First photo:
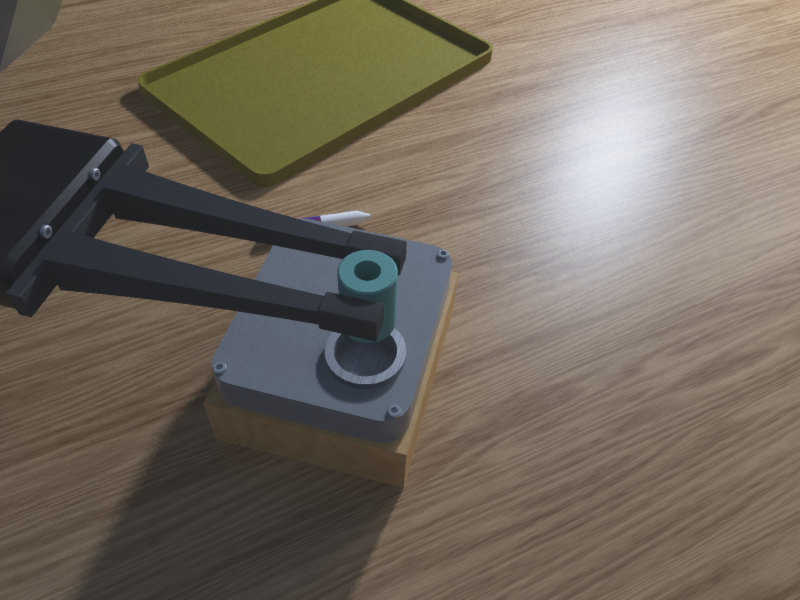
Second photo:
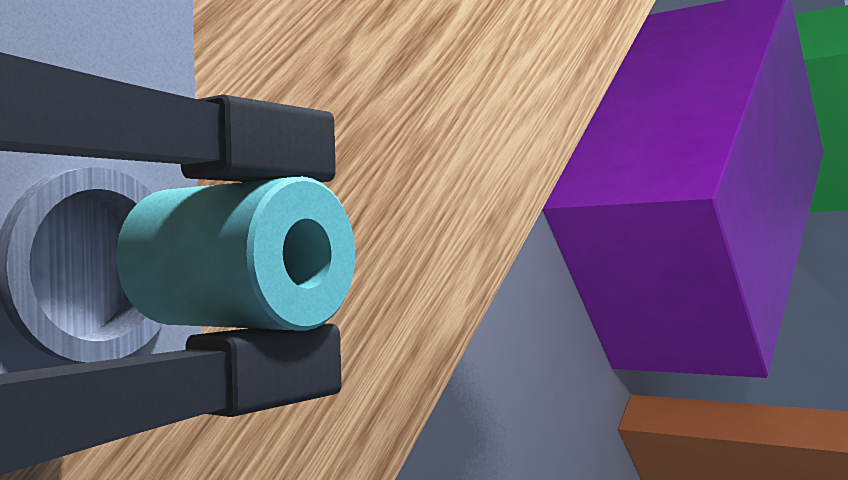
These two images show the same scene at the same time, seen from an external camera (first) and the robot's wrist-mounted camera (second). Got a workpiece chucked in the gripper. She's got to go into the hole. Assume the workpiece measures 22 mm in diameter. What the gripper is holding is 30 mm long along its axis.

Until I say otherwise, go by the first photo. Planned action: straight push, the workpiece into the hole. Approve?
Yes. It's lined up and straight, so push it straight in.
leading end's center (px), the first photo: (368, 320)
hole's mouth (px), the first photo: (365, 349)
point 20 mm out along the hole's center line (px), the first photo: (365, 320)
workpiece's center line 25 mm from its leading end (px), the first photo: (367, 278)
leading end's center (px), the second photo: (175, 257)
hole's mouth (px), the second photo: (101, 264)
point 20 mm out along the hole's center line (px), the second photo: (175, 263)
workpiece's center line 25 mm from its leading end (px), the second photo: (285, 254)
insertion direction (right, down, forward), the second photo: [-0.81, 0.03, 0.59]
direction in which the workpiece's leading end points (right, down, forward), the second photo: [-0.81, 0.03, 0.59]
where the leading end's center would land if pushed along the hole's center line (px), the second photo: (106, 259)
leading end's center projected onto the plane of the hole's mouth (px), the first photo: (368, 348)
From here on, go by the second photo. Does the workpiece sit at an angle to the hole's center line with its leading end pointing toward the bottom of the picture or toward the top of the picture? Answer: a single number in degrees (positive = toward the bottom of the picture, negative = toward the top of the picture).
0
